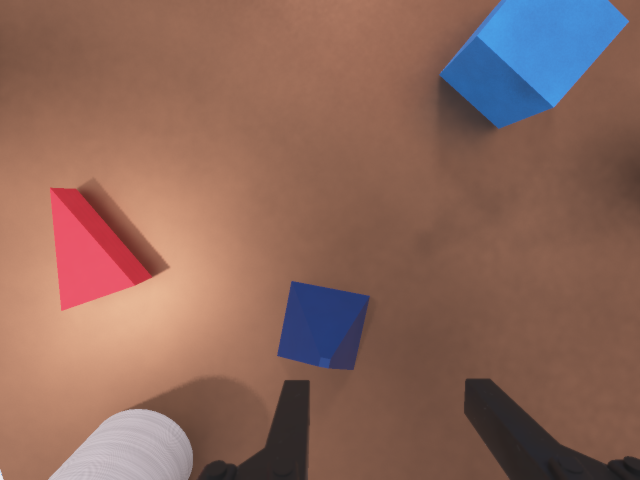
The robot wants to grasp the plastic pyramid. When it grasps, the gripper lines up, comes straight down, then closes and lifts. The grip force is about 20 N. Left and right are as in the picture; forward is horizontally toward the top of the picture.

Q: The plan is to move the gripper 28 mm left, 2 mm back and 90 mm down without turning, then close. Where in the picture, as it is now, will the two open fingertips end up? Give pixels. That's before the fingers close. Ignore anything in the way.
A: [268, 317] and [357, 316]

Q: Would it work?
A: No

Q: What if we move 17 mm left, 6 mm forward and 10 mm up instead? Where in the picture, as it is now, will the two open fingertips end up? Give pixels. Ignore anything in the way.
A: [256, 397] and [426, 396]

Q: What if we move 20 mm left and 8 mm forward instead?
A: [253, 375] and [409, 374]

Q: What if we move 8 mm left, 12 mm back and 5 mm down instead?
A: [289, 419] and [436, 418]

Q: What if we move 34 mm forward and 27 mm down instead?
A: [311, 284] and [441, 284]

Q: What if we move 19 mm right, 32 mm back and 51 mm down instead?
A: [348, 397] and [455, 396]

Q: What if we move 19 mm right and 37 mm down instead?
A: [352, 350] and [470, 349]

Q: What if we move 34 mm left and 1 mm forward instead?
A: [213, 395] and [369, 394]
